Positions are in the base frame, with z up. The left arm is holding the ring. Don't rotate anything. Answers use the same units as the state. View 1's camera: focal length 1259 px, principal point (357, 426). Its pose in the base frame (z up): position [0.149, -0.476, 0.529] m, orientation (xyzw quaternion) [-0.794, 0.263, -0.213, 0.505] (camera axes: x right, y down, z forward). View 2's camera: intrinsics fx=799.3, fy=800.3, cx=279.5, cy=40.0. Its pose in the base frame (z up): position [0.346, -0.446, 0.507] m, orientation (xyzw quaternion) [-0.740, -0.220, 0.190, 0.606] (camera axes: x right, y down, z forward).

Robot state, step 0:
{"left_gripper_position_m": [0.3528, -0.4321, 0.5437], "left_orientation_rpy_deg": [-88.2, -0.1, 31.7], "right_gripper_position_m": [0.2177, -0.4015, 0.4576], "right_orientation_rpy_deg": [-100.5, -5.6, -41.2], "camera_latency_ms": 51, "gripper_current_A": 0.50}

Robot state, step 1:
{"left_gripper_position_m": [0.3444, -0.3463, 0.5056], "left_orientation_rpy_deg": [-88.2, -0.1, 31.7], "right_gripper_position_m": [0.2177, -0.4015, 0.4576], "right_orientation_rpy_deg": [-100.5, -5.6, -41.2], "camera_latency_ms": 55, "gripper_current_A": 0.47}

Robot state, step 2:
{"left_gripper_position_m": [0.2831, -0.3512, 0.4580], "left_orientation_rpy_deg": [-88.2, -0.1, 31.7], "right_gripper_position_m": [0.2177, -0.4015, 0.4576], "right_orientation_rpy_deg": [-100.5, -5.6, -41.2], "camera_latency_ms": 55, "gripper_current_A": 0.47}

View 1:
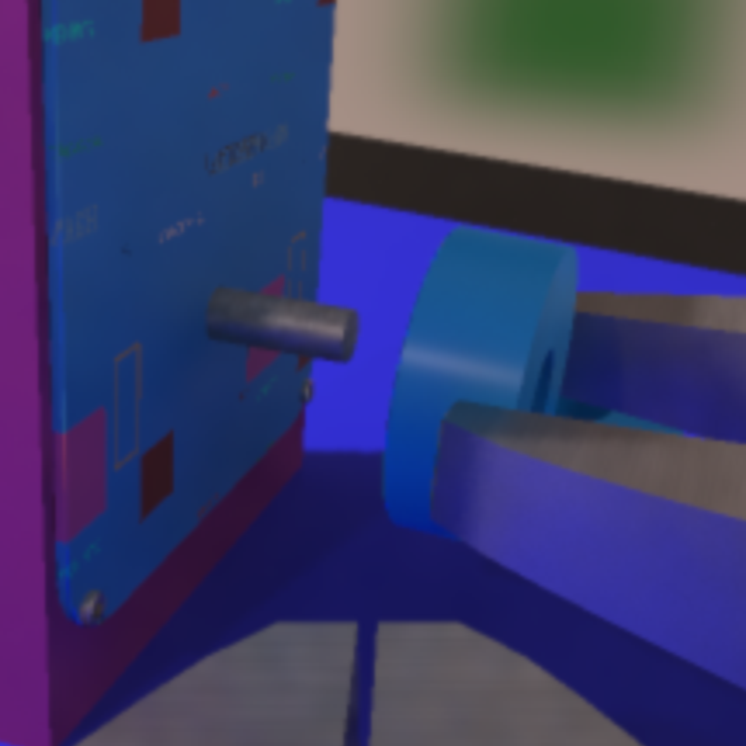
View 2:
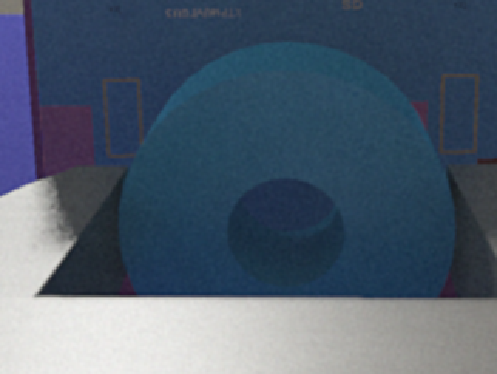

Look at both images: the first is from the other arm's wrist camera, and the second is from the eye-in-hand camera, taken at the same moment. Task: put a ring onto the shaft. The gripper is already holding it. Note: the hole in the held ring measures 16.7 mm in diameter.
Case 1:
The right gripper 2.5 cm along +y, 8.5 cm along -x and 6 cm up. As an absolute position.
[0.1327, -0.3765, 0.5176]
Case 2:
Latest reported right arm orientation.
[-100.5, -5.6, -41.2]
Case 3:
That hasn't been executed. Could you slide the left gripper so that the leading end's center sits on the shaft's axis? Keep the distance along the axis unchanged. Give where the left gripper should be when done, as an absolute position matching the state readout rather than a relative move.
[0.2807, -0.3528, 0.4634]
